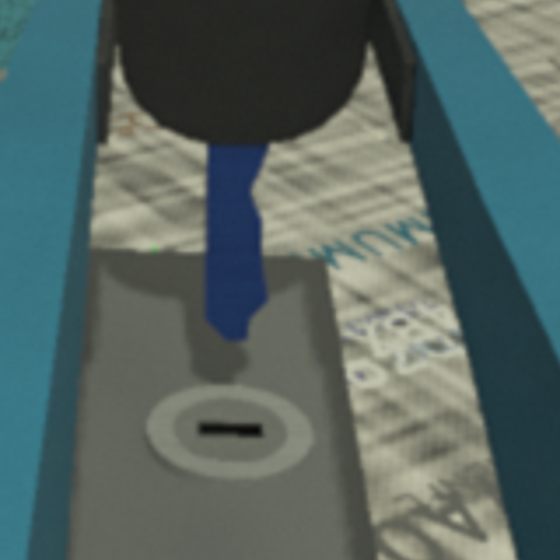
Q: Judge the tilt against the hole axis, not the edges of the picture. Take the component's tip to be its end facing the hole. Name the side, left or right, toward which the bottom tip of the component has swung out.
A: right

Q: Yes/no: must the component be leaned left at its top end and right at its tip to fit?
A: no

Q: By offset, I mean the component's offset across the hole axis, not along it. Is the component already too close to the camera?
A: No

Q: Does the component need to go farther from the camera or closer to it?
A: Closer to the camera, by 2 mm.
